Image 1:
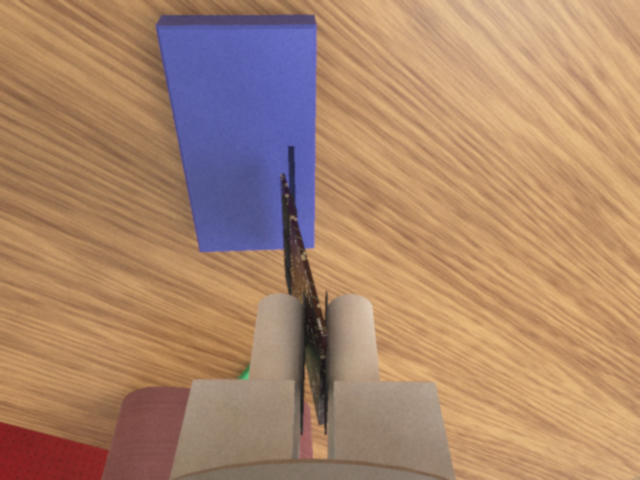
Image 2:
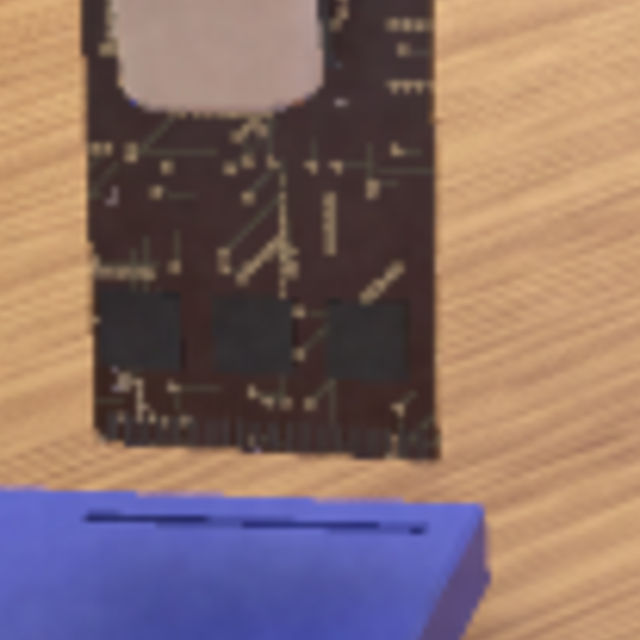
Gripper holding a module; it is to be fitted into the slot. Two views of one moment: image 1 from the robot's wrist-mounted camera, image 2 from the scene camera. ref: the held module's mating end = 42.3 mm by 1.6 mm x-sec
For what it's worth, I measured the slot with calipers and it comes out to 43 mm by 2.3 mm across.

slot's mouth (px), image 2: (253, 523)
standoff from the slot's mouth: 11.0 mm
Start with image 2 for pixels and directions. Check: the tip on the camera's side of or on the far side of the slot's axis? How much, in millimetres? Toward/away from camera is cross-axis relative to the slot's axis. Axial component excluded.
4.1 mm to the camera's side
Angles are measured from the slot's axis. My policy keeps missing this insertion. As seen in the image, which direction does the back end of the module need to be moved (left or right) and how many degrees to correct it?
Left, 4 degrees
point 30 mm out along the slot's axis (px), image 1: (294, 250)
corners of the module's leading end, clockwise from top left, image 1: (279, 174), (284, 173), (287, 263), (283, 263)
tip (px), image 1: (284, 222)
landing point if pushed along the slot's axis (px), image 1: (283, 204)
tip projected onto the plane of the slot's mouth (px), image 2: (273, 535)
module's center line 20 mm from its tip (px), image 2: (262, 289)
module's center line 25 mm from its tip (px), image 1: (295, 270)
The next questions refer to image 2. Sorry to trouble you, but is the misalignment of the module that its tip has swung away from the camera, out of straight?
No
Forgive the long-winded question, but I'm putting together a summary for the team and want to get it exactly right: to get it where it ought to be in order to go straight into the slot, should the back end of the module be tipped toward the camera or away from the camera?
Toward
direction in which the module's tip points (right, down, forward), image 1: [-0.20, -0.65, 0.73]
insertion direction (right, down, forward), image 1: [-0.07, -0.65, 0.76]
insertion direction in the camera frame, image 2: [0.08, 0.89, 0.44]
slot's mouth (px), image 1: (292, 197)
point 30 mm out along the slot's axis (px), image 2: (233, 293)
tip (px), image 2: (266, 452)
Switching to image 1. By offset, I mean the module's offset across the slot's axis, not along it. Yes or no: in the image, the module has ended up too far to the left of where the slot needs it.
Yes
